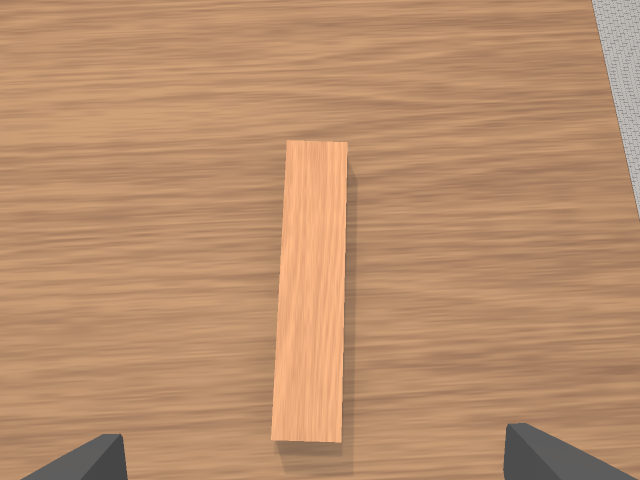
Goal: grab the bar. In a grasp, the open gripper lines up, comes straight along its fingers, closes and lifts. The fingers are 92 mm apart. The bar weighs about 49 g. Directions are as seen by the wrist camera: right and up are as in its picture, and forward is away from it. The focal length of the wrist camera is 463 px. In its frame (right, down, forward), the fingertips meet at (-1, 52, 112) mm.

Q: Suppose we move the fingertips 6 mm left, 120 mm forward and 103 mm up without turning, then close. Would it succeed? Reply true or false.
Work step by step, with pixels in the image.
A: Open fingertips: (214, 139) and (397, 136)
Their height above the table: 40 mm
Way in: clear.
Between the pads: nothing. They close 24 mm short of it.
Answer: false

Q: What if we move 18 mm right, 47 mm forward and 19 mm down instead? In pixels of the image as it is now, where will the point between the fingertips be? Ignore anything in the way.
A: (370, 446)

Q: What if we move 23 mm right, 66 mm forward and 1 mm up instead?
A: (376, 371)
